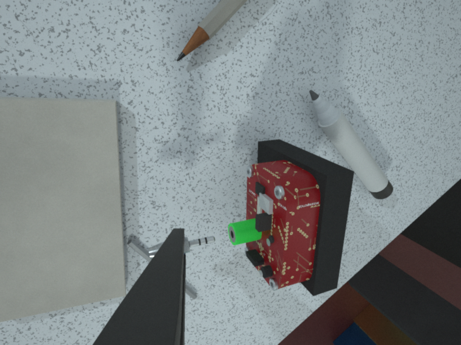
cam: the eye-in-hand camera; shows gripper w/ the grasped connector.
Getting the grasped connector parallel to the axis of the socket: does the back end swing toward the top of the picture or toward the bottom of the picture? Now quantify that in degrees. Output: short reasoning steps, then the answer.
Tip at [214, 238]
30 mm back along its center line: [157, 251]
If it were straight, that would be at [157, 251]
The difference has a component of 0.0 px toward the bottom of the picture
At about 2.01 px/mm, that's 0.0 / 2.01 = 0.0 mm
Its back end leans asin(0.0 / 30) = 0° that way
=> 0°
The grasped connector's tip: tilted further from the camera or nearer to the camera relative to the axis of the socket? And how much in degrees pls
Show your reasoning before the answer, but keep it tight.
If it were straight, the grasped connector would be seen about 74° from end-on
It's seen about 81° from end-on
Its back end leans 81 - 74 = 7° further from the camera, so its tip points nearer to the camera
=> Nearer, 7°
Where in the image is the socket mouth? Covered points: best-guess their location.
[232, 234]
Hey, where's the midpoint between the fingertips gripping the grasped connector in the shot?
[180, 242]
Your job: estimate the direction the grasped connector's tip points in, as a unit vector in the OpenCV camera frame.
[0.95, -0.16, 0.26]
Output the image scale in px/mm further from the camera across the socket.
0.6
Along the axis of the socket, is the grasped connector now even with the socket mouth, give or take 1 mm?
No
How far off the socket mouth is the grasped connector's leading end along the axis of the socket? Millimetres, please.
10.4 mm
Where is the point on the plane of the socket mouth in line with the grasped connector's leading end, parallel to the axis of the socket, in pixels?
[232, 234]
